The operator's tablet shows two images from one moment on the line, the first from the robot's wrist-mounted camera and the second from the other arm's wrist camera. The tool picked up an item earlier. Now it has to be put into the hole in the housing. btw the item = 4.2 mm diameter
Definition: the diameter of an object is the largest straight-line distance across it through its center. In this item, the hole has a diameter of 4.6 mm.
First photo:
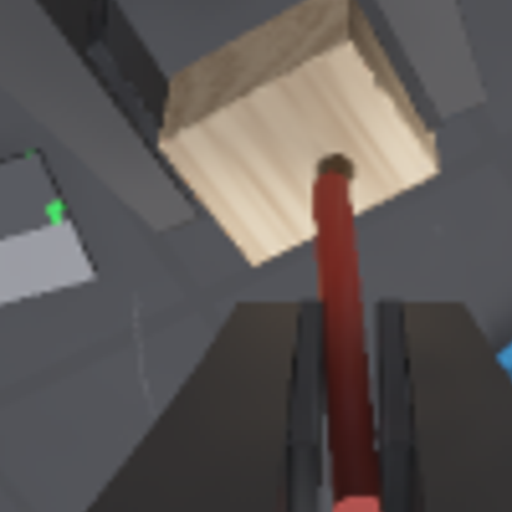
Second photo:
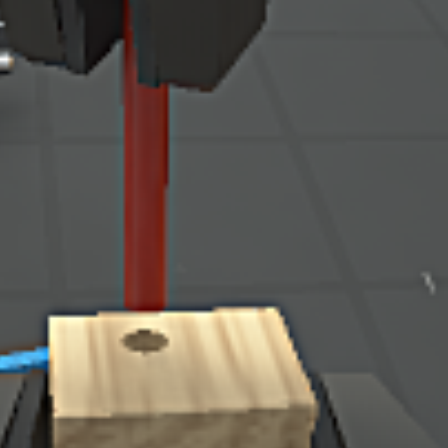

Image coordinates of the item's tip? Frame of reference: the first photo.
[330, 188]
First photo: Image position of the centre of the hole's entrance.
[335, 171]
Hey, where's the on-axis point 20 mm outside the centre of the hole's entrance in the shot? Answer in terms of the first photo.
[335, 280]
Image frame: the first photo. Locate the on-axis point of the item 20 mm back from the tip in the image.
[341, 314]
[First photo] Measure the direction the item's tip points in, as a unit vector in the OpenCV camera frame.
[-0.07, -0.53, 0.85]
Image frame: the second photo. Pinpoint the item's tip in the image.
[145, 305]
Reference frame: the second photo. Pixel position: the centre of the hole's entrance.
[145, 341]
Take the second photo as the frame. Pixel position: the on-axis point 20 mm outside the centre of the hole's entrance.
[147, 158]
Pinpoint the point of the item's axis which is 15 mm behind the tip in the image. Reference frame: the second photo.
[145, 160]
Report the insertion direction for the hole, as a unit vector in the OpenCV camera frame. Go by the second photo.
[-0.01, 0.93, 0.37]
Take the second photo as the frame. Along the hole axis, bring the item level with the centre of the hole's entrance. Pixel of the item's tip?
[144, 346]
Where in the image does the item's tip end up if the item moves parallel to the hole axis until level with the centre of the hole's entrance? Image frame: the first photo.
[330, 164]
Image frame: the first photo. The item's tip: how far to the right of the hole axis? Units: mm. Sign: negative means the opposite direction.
-0.5
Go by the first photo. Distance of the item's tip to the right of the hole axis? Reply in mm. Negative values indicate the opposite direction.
-0.5
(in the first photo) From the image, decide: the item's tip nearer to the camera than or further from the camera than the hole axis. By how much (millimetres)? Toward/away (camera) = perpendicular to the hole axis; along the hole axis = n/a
1.0 mm nearer
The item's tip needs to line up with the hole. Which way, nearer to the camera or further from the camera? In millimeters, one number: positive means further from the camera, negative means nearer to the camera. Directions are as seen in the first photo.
1.0
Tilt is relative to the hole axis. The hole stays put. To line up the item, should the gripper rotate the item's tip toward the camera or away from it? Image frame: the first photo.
Rotate the tip 4° away from the camera.
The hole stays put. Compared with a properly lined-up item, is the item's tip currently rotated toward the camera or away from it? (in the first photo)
The tip is rotated 4° toward the camera.
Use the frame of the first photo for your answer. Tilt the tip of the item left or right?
Right
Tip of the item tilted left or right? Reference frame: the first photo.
Left
